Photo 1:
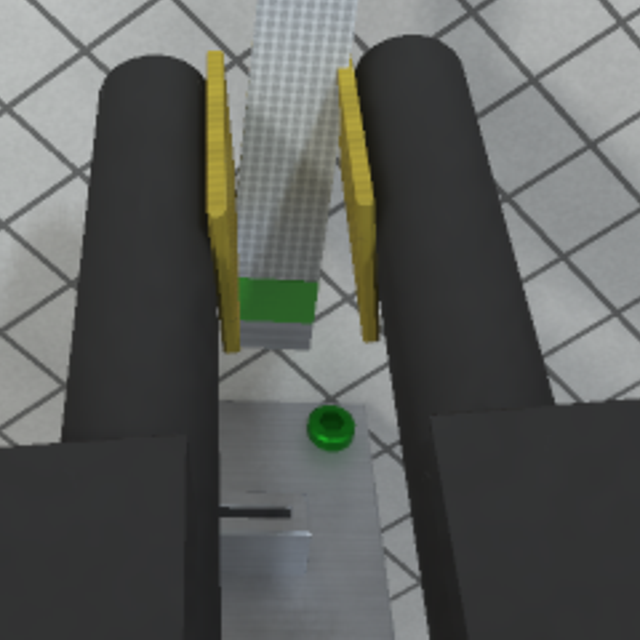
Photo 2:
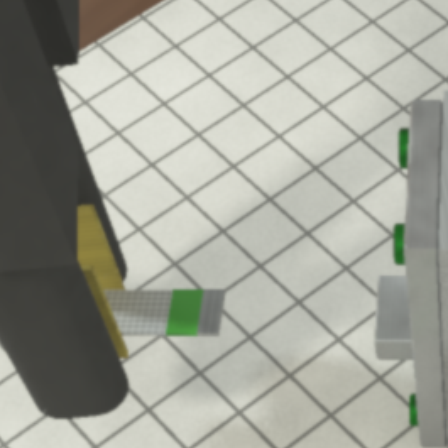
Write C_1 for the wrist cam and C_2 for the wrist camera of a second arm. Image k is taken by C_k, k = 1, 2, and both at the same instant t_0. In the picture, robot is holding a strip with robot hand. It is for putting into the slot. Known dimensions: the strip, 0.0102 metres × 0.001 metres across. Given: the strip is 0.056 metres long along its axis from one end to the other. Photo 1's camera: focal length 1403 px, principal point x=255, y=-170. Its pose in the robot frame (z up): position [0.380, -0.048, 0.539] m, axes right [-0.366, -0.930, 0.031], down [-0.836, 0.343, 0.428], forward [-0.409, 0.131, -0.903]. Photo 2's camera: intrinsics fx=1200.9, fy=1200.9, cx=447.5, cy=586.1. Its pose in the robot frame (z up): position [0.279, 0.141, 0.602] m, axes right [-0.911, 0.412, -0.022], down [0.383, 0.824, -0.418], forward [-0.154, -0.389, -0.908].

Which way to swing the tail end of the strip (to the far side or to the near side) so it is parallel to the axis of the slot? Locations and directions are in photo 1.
near side
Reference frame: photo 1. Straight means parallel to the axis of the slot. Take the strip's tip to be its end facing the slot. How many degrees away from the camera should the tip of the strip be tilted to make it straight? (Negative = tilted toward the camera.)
2°
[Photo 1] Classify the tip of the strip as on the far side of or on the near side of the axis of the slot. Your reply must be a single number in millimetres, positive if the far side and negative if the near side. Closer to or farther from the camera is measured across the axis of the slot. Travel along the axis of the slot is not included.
-1.5
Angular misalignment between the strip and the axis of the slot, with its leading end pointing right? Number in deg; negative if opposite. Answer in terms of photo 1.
-1
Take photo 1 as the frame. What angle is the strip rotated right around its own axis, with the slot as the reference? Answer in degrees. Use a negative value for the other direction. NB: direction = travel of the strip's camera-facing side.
0
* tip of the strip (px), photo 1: x=265, y=345
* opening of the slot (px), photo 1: x=248, y=511
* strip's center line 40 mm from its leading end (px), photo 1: x=301, y=50
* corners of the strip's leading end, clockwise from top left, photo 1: x=220, y=340, x=309, y=344, x=309, y=350, x=221, y=346
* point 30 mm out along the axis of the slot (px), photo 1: x=267, y=330
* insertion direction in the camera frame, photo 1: [-0.07, 0.90, 0.42]
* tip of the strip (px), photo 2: x=221, y=312
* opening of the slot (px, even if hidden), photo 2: x=376, y=317
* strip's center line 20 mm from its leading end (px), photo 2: x=118, y=312
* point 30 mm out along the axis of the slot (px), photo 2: x=219, y=316
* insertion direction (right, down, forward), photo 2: [1.00, 0.01, -0.03]
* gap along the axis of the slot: 29.3 mm
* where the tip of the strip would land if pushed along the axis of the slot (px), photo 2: x=376, y=313
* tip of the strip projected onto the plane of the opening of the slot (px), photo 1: x=247, y=521
